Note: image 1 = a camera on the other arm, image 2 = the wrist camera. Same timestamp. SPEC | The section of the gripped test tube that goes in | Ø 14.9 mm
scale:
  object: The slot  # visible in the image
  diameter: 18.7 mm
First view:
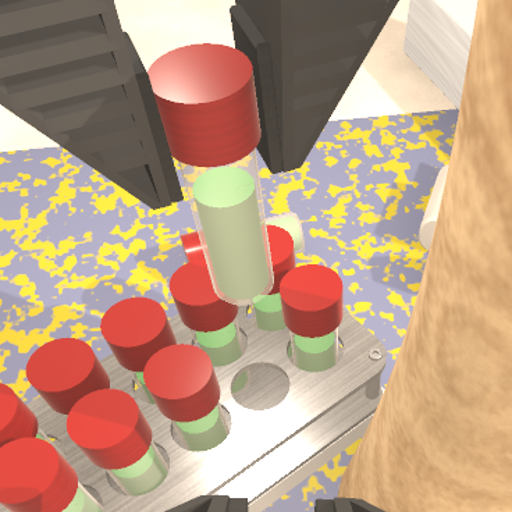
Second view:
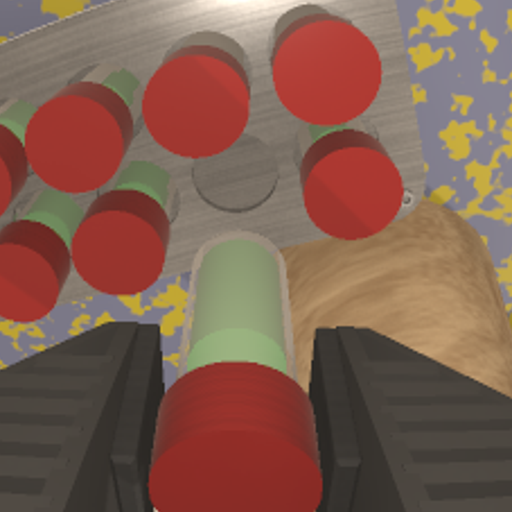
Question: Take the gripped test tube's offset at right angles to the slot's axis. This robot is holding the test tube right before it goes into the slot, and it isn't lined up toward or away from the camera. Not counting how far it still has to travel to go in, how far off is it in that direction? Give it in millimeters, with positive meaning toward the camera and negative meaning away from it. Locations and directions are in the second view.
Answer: -0.9 mm

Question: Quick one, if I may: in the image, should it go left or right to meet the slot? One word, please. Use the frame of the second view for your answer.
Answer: left

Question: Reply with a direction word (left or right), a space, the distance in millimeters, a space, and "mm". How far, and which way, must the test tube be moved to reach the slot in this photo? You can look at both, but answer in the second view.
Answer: left 1.5 mm

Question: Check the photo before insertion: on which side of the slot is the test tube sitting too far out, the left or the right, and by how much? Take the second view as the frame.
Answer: The right, 1.5 mm
